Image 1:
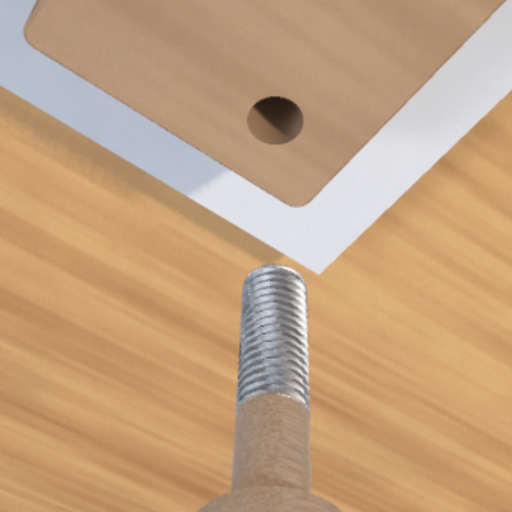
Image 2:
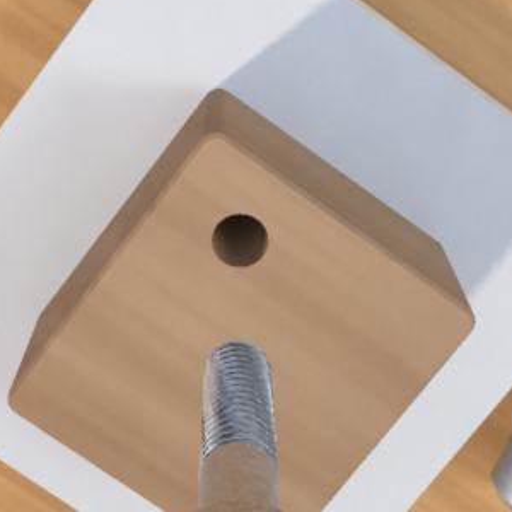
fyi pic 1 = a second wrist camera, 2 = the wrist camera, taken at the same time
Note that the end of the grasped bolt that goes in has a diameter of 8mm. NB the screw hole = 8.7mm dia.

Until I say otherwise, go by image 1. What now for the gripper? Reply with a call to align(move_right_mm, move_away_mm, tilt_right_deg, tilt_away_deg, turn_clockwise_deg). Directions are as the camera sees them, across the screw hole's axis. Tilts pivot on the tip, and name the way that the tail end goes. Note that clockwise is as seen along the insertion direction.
align(-0.3, 0.0, 0, 0, 0)
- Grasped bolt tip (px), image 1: (274, 286)
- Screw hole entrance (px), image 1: (275, 121)
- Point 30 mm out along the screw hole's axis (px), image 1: (273, 242)
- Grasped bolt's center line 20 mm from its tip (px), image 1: (272, 412)
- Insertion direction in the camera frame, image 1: [0.00, -0.61, 0.79]
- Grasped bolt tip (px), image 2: (238, 369)
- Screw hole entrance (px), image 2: (240, 240)
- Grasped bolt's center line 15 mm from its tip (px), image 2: (238, 443)
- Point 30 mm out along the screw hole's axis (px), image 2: (240, 334)
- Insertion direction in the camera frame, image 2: [0.00, -0.17, 0.98]
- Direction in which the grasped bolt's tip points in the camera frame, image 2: [0.00, -0.18, 0.98]
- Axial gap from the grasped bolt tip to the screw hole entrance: 39 mm
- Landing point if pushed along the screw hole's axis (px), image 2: (238, 240)
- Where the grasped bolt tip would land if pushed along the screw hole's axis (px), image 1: (277, 120)
